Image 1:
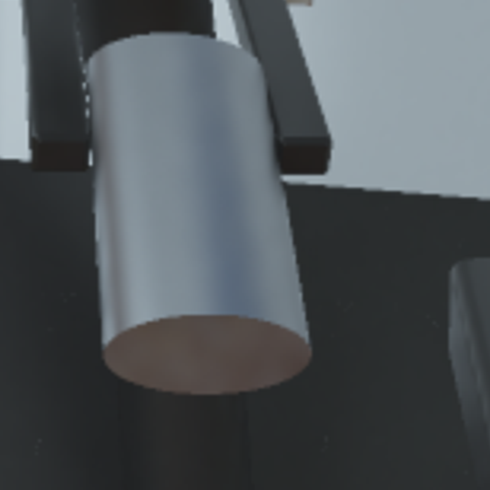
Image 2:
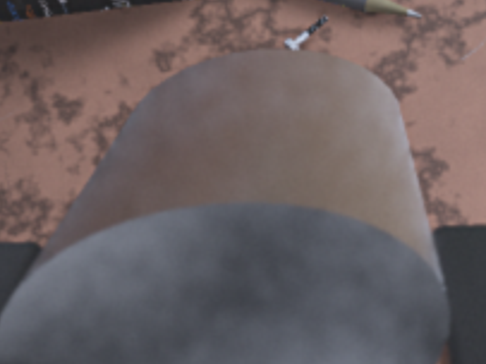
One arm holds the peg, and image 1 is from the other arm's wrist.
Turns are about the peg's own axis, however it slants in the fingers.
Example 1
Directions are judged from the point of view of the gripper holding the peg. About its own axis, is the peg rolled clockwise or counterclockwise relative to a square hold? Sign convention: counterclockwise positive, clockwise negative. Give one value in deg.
4

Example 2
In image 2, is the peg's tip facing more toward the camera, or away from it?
away

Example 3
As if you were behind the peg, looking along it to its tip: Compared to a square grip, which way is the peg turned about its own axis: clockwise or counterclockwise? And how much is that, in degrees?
4 deg counterclockwise

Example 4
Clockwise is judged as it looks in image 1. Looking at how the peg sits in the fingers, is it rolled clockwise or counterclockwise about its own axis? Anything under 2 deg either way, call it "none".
clockwise

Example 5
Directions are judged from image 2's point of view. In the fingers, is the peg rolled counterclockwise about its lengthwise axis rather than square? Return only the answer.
yes
